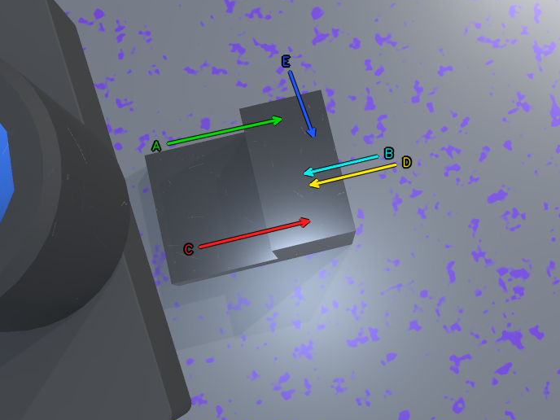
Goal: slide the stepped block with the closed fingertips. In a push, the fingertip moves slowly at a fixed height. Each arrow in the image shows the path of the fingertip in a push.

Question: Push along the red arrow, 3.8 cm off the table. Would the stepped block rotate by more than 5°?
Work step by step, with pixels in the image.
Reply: The push goes from [199, 247] to [308, 221].
In the image, it goes mostly right.
The center of mass is at [272, 189]. Projected to the push's height, it's at [269, 182].
The push's line passes below the center of mass.
Pushing right, below the center of mass, turns it counterclockwise.
Answer: Yes
